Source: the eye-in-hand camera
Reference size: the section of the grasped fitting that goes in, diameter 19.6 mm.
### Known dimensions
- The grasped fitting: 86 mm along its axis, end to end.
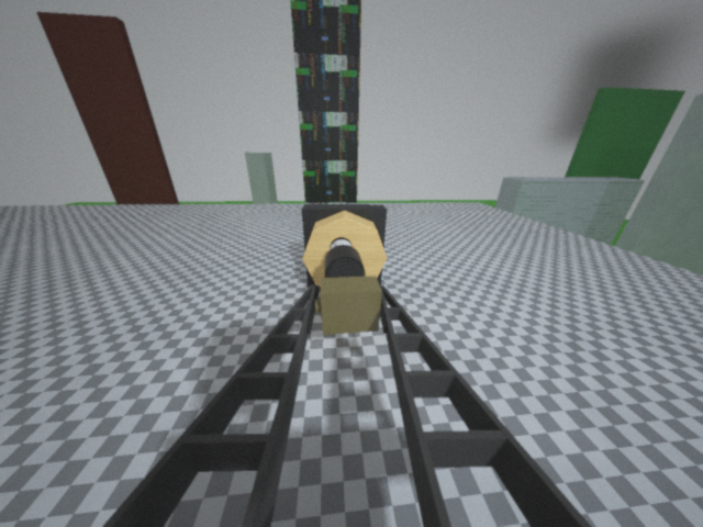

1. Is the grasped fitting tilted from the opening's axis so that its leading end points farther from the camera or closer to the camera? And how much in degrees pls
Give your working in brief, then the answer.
Leading end at (341, 250)
50 mm back along its center line: (345, 279)
If it were straight, that would be at (341, 279)
The difference has a component of 0.0 px farther from the camera
At about 1.34 px/mm, that's 0.0 / 1.34 = 0.0 mm
Its rear end leans asin(0.0 / 50) = 0° that way
Answer: 0 deg
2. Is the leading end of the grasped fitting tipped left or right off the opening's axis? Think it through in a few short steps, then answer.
Leading end at (341, 250)
50 mm back along its center line: (345, 279)
If it were straight, that would be at (341, 279)
The difference has a component of 4.2 px right
At about 1.53 px/mm, that's 4.2 / 1.53 = 2.7 mm
Its rear end leans asin(2.7 / 50) = 3° that way, so its leading end points left
Answer: Left
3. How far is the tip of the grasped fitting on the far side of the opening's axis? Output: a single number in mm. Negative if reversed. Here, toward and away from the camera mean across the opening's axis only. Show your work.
Leading end at (341, 250), opening at (341, 247)
Gap along the axis ≈ 17.5 mm
Pushed straight in, it lands at (341, 242)
Its miss has a component of 5.0 px closer to the camera
Scale that way ≈ 1.02 px/mm
Offset = 5.0 / 1.02 = 4.9 mm
Answer: -4.9
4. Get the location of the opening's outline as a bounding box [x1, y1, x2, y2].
[330, 237, 351, 257]
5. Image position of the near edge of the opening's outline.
(340, 237)
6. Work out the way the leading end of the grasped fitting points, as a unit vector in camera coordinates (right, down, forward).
[-0.10, -0.43, 0.90]
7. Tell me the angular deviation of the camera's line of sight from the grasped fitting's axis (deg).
22 deg
